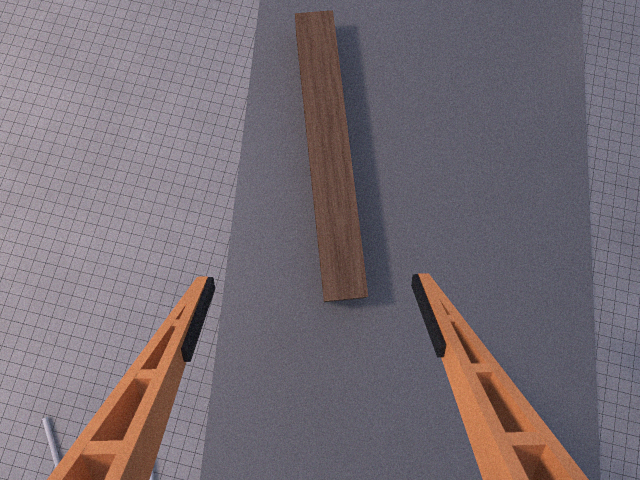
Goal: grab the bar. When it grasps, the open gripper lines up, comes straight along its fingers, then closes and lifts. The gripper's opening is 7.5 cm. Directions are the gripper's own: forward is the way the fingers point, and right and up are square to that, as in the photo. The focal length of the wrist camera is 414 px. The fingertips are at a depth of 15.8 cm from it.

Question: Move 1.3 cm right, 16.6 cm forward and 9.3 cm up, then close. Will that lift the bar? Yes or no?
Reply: No

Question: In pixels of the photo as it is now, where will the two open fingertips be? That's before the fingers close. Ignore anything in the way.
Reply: (269, 3) and (390, 3)

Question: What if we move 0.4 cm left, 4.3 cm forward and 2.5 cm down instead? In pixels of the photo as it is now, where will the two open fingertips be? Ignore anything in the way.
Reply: (230, 274) and (379, 272)

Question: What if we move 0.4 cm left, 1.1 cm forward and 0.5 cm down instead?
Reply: (210, 276) and (394, 273)

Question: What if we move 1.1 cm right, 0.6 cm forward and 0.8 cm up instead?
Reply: (244, 256) and (439, 253)

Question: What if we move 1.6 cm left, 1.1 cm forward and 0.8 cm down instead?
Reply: (183, 282) and (365, 280)
